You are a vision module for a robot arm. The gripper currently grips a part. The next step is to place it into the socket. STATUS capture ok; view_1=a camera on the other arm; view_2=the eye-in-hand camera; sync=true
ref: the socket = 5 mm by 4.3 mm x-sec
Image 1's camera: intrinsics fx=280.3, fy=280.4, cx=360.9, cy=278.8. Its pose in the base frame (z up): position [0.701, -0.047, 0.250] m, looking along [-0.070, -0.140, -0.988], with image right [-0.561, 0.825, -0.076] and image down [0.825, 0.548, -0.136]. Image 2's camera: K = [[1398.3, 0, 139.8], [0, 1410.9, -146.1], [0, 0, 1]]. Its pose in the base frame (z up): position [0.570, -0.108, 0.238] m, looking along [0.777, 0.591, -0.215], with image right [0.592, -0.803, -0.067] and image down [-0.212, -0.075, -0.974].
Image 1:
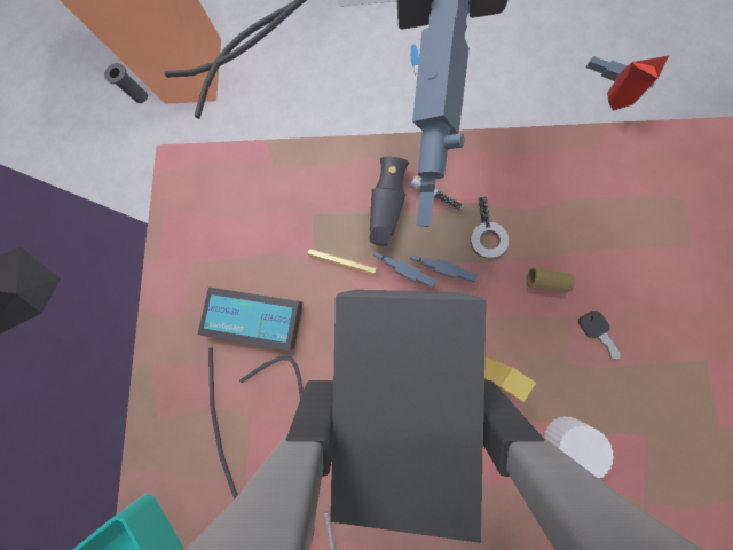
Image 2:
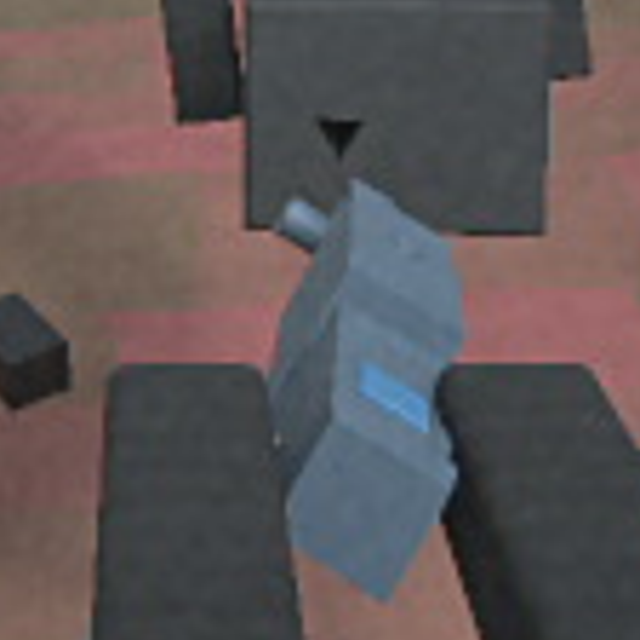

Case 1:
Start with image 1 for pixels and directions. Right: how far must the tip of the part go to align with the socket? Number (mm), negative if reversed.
+1
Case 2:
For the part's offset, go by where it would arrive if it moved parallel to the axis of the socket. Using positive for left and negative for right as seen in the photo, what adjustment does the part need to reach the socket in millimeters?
-1 mm
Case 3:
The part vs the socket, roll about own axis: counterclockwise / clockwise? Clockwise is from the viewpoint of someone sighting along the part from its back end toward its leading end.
Clockwise
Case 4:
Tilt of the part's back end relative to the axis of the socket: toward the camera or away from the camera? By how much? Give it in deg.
Toward, 5°
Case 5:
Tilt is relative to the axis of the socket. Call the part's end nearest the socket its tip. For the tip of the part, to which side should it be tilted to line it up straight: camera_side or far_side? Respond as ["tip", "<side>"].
["tip", "camera_side"]
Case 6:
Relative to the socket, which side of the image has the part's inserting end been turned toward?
Left
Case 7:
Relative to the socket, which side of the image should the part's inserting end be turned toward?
Right
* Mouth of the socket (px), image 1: x=428, y=292
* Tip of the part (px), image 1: x=425, y=226
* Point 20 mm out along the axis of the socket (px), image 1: x=430, y=214
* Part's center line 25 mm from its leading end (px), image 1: x=436, y=125
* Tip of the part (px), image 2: x=364, y=198
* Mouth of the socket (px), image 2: x=339, y=134
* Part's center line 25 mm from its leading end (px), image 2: x=363, y=280
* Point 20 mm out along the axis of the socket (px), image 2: x=353, y=198
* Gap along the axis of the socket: 17 mm
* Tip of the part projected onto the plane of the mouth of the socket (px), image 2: x=351, y=143
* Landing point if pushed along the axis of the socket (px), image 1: x=423, y=292
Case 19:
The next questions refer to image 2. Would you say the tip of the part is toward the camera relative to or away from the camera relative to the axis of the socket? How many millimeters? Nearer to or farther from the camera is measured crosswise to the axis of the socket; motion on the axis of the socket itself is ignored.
Away, 1 mm
